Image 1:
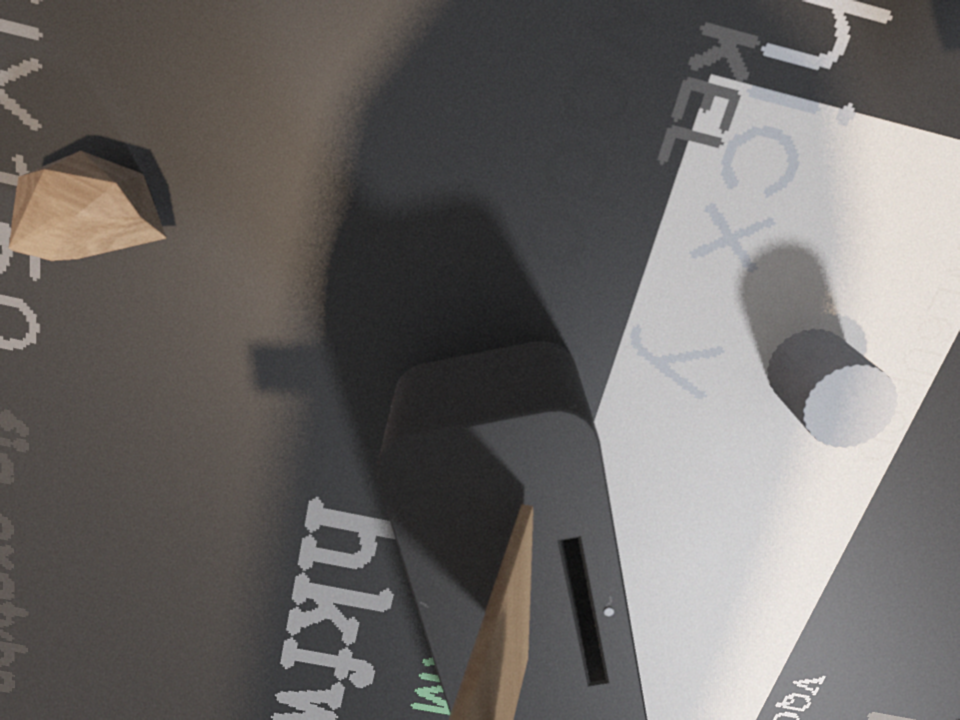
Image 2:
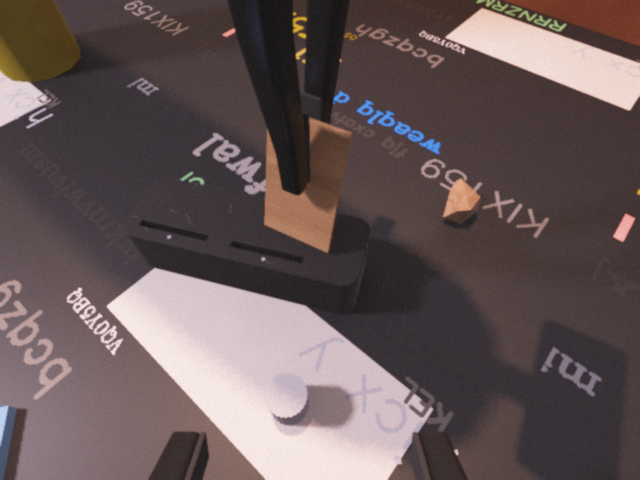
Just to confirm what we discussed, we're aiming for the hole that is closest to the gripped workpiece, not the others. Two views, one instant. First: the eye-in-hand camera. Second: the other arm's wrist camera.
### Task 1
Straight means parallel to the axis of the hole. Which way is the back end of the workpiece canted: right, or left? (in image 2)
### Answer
It's canted right.
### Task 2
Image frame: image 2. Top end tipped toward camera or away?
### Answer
away
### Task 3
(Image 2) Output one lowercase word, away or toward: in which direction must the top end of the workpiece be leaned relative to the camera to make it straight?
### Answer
toward
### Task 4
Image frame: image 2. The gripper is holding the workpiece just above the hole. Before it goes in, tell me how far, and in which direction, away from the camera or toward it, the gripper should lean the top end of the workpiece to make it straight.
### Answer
10 degrees, toward the camera
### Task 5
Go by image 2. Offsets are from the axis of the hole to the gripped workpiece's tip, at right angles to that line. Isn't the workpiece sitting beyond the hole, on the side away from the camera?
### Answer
Yes
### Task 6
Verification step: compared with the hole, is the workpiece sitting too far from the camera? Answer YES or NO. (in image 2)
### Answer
YES
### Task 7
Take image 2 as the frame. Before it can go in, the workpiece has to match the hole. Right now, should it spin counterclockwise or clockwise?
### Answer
counterclockwise
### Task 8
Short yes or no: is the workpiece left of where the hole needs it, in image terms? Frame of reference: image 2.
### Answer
No
